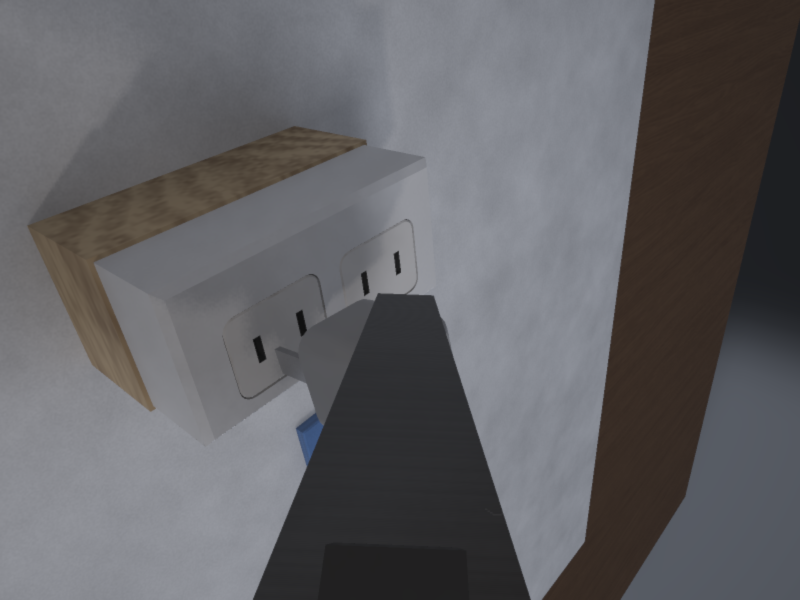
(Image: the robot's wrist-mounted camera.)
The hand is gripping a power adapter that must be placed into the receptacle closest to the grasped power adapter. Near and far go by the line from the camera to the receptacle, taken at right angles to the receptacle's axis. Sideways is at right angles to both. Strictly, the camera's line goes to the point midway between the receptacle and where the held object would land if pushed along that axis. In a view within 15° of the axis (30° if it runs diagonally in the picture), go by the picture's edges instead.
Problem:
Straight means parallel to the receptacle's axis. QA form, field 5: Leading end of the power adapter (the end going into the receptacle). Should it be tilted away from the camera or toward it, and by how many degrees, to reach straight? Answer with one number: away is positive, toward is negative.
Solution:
-10°

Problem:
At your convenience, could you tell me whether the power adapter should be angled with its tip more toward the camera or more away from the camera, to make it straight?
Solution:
Toward

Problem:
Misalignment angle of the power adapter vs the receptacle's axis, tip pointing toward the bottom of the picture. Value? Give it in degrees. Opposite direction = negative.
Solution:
5

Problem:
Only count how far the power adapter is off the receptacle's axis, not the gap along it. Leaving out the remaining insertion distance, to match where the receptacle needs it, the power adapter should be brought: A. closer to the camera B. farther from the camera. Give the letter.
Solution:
A

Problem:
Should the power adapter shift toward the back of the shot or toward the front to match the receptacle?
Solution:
Toward the front

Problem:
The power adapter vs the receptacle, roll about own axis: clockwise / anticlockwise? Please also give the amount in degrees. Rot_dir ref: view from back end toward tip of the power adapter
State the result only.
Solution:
clockwise, 2°

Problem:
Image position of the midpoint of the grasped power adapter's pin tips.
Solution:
(302, 346)

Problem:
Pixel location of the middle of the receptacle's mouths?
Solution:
(281, 336)

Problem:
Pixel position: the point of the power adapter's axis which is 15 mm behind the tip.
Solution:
(342, 360)

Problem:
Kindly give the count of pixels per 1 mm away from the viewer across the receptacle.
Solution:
3.1

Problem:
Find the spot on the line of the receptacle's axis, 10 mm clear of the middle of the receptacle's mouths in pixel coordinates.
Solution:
(308, 350)

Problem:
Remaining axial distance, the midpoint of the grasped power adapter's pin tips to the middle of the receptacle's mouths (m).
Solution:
0.006 m

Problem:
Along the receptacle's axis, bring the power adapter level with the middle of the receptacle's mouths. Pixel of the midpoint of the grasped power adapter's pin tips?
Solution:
(286, 338)
